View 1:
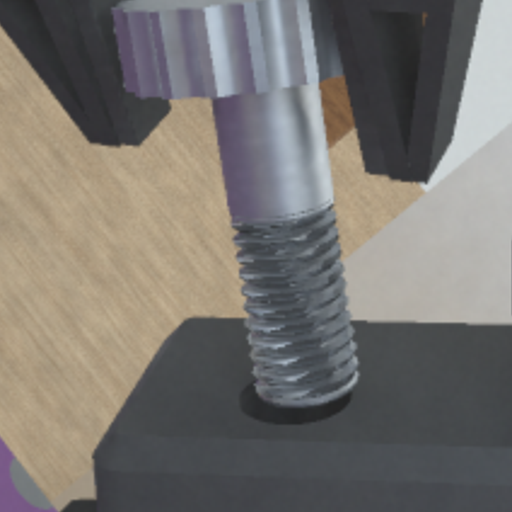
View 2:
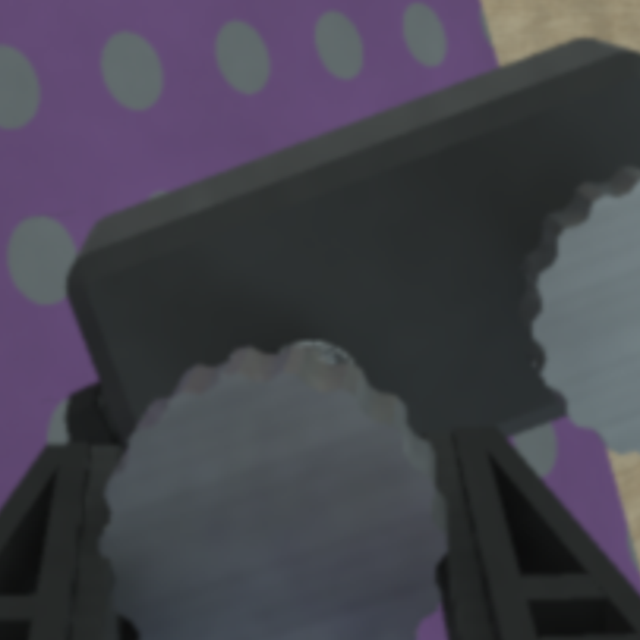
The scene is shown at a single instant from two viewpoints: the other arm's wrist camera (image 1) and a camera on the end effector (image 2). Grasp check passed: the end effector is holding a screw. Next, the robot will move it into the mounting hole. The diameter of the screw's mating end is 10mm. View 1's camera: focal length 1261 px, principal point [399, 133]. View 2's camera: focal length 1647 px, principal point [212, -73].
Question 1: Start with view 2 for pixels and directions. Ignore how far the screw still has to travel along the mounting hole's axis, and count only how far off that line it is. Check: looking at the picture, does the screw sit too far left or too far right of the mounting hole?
Too far right
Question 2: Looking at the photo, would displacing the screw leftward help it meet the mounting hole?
Yes
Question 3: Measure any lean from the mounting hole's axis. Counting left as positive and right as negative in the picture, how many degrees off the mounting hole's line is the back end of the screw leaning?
7°
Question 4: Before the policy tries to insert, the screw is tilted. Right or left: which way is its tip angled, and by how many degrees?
Right, 7 degrees
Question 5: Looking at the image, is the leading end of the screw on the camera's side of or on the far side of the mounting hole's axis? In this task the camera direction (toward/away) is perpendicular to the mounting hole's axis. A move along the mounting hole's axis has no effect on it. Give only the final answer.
camera's side
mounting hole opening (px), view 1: [295, 396]
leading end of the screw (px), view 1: [308, 386]
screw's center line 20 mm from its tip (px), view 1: [278, 182]
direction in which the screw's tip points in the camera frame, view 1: [0.12, 0.97, 0.22]
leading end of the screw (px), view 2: [312, 392]
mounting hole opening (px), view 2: [303, 403]
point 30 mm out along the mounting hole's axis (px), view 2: [317, 518]
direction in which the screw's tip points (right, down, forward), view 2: [0.14, 0.00, 0.99]
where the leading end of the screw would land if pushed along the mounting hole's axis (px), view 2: [312, 390]
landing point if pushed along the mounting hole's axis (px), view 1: [308, 393]
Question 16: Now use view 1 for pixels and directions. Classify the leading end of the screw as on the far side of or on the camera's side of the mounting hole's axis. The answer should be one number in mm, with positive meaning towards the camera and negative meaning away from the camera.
-0.6
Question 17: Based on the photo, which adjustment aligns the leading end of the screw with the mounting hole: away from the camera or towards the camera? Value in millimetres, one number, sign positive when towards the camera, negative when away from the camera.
+0.6
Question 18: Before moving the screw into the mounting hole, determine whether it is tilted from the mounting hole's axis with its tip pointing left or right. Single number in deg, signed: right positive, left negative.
+6
